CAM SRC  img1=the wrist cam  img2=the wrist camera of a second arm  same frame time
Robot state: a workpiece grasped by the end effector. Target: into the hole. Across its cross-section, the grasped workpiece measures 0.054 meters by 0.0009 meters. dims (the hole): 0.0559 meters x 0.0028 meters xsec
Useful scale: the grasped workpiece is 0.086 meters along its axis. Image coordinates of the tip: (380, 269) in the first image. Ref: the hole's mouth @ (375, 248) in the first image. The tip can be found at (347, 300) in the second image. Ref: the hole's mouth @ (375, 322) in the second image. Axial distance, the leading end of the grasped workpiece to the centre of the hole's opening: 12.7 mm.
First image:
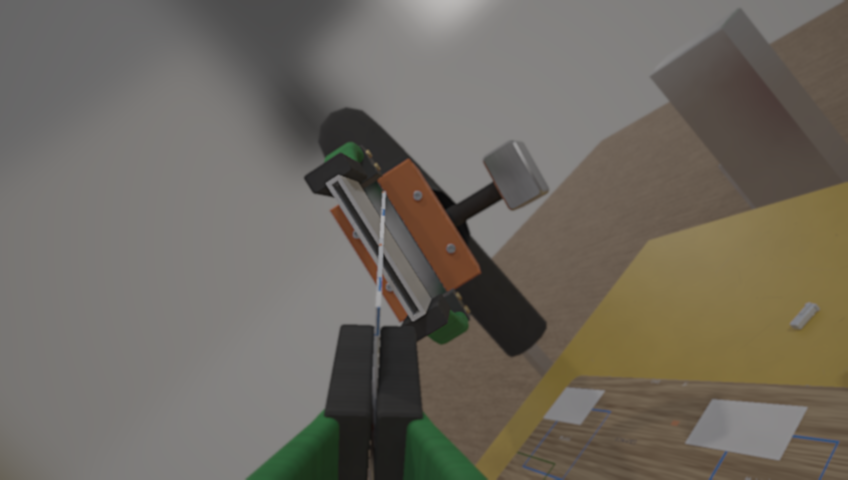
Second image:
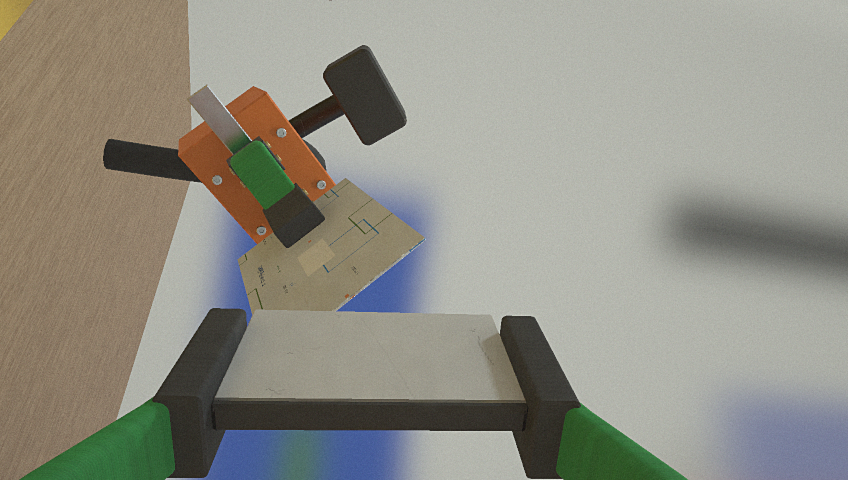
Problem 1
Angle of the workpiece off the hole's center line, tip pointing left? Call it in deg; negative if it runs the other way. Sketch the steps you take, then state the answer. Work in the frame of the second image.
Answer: Tip at (347, 300)
50 mm back along its center line: (310, 245)
If it were straight, that would be at (355, 237)
The difference has a component of 44.3 px left
At about 2.88 px/mm, that's 44.3 / 2.88 = 15.4 mm
Its tail end leans asin(15.4 / 50) = 18° that way, so its tip points right
Final answer: -18
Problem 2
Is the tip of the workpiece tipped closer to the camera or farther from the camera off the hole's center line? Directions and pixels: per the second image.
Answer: Closer
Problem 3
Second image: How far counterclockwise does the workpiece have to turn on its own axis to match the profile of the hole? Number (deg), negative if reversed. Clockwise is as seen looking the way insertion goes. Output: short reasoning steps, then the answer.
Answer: Across its tip, its midline runs from (270, 361) to (421, 241)
Matched to the hole, that would run from (249, 311) to (435, 290)
So it's rolled about 36° clockwise
Final answer: 36
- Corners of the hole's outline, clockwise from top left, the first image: (331, 184), (337, 180), (420, 311), (413, 316)
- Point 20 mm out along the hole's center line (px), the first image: (365, 251)
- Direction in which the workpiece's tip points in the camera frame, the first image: [-0.05, -0.32, 0.95]
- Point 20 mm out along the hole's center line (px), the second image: (376, 288)
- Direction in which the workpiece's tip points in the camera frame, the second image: [0.38, 0.29, -0.88]
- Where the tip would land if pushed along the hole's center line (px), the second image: (345, 322)
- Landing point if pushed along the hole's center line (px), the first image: (386, 266)
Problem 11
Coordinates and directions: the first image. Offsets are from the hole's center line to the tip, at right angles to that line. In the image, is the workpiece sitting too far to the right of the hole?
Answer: Yes
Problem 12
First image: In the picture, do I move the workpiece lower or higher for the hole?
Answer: Move it higher in the picture.
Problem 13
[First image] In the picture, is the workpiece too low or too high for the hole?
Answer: It's too low in the picture.
